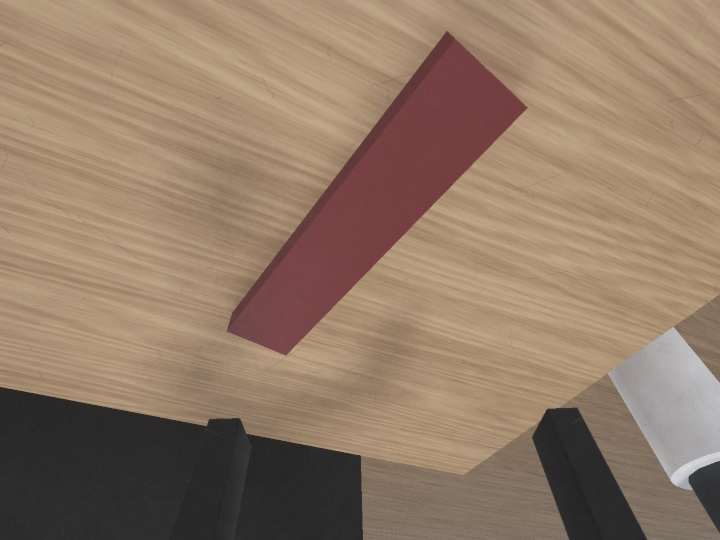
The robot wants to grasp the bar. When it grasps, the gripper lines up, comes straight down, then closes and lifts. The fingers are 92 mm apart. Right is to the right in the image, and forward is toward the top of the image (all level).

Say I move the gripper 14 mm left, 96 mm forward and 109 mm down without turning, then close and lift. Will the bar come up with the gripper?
No.
